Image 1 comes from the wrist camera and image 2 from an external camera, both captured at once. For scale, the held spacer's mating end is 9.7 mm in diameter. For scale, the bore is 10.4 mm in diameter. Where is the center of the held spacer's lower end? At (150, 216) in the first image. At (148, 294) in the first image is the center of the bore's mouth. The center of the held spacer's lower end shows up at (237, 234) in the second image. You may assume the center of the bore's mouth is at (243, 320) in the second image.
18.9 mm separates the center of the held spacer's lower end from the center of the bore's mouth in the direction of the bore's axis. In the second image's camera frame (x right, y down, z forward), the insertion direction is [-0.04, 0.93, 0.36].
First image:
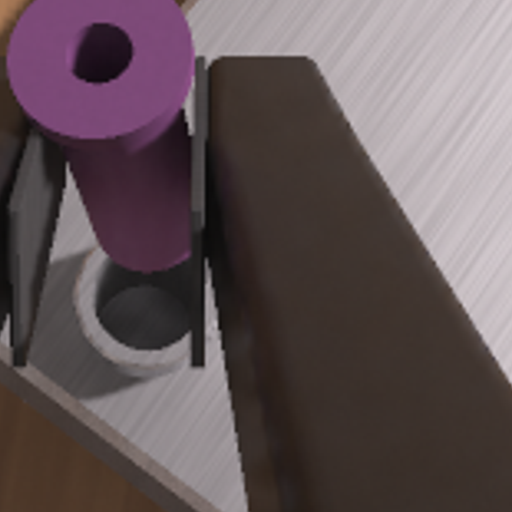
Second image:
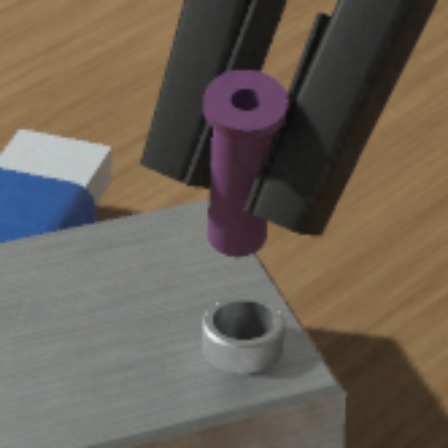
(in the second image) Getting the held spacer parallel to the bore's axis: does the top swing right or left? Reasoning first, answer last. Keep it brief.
Lower end at (237, 234)
30 mm back along its center line: (246, 100)
If it were straight, that would be at (241, 73)
The difference has a component of 5.1 px right
At about 6.4 px/mm, that's 5.1 / 6.4 = 0.8 mm
Its top leans asin(0.8 / 30) = 2° that way, so its lower end points left
Answer: Left
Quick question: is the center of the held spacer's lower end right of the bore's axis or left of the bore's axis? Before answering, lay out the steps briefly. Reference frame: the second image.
Lower end at (237, 234), bore at (243, 320)
Gap along the axis ≈ 18.9 mm
Pushed straight in, it lands at (234, 330)
Its miss has a component of 9.3 px left
Scale that way ≈ 6.04 px/mm
Offset = 9.3 / 6.04 = 1.5 mm
Answer: Left
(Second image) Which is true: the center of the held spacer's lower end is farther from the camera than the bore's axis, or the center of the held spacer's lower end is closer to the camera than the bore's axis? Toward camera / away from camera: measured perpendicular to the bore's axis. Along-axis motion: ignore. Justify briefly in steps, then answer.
Lower end at (237, 234), bore at (243, 320)
Gap along the axis ≈ 18.9 mm
Pushed straight in, it lands at (234, 330)
Its miss has a component of 10.5 px closer to the camera
Scale that way ≈ 3.82 px/mm
Offset = 10.5 / 3.82 = 2.7 mm
Answer: Closer
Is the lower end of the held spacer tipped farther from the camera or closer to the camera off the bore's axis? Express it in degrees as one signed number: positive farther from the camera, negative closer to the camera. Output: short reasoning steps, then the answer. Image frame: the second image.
If it were straight, the held spacer would be seen about 55° from end-on
It's seen about 42° from end-on
Its top leans 55 - 42 = 13° closer to the camera, so its lower end points farther from the camera
Answer: +13
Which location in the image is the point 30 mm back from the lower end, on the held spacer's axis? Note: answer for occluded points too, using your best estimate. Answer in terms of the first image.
(99, 53)
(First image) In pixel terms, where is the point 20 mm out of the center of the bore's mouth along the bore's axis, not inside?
(151, 251)
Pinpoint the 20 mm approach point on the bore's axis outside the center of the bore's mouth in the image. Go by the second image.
(246, 218)
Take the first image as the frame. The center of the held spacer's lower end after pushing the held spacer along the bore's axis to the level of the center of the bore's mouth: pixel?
(147, 260)
